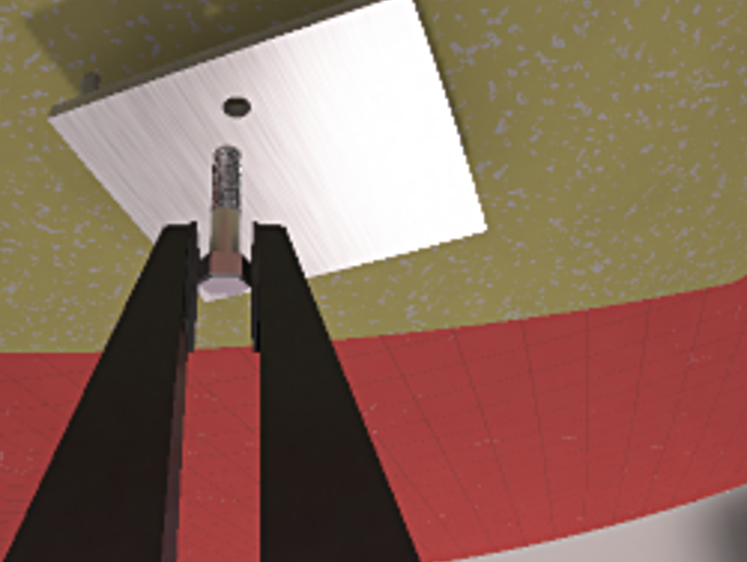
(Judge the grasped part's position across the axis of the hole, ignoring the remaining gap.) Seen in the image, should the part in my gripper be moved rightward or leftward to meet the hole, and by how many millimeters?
Rightward, 1.6 mm
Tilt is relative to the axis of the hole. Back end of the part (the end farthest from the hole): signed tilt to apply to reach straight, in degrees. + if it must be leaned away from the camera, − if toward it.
-11°
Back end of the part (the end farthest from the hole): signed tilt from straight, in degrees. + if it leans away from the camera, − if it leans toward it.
11°
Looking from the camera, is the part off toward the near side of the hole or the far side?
Near side
